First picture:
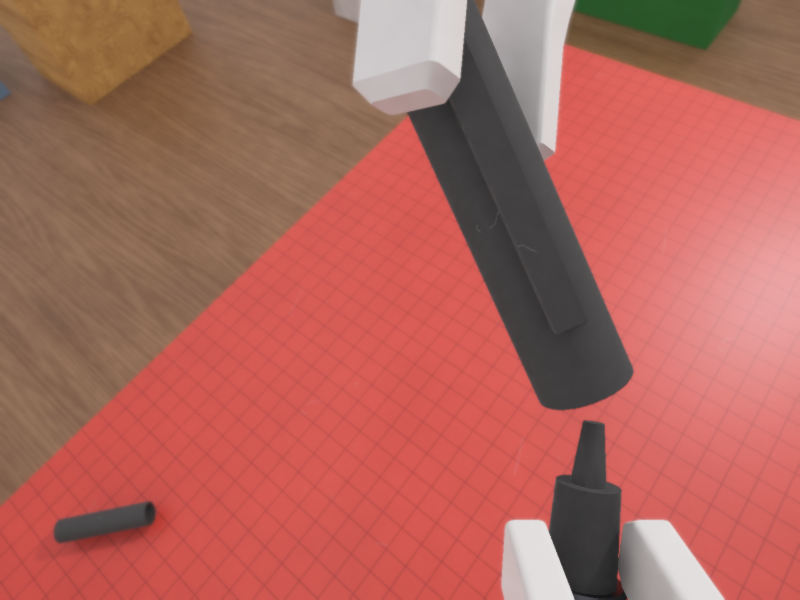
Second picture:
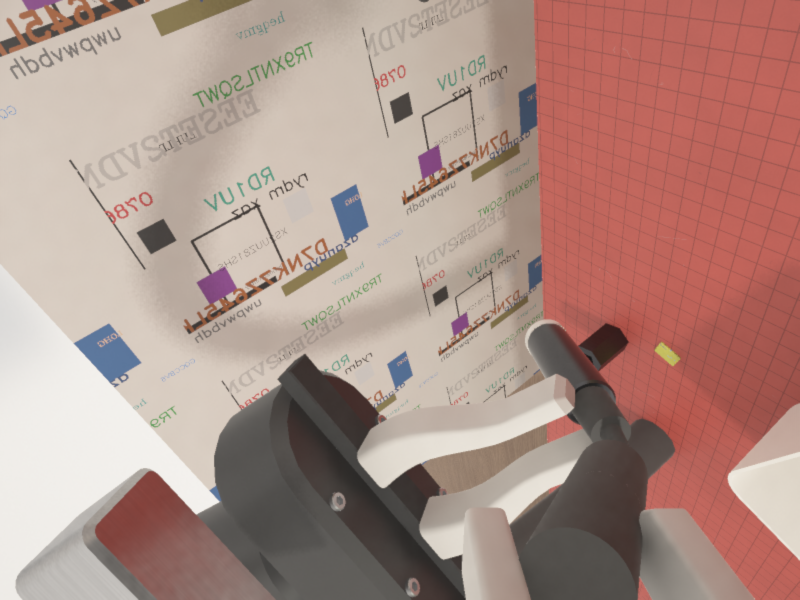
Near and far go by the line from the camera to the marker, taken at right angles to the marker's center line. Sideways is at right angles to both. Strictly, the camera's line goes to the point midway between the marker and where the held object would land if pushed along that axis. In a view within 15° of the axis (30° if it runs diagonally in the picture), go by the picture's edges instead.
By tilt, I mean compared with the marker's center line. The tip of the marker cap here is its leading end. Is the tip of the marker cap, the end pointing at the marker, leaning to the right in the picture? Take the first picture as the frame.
Yes
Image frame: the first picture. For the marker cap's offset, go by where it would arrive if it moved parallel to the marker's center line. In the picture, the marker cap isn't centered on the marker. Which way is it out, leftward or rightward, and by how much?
Leftward, 2 mm
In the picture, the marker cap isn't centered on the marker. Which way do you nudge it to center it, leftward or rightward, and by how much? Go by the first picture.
Rightward, 2 mm
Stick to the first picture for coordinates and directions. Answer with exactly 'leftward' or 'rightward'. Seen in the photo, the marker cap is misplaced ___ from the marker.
leftward
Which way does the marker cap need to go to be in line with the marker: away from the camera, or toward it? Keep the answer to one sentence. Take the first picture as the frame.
It needs to go away from the camera.
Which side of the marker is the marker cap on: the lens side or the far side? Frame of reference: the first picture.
the lens side
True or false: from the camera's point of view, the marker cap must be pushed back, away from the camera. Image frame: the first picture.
True
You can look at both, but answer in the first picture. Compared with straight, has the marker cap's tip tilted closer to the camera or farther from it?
Farther from the camera.
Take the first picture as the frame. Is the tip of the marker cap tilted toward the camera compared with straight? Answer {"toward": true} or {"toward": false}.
{"toward": false}
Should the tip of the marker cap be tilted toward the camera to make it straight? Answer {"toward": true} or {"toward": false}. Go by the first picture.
{"toward": true}
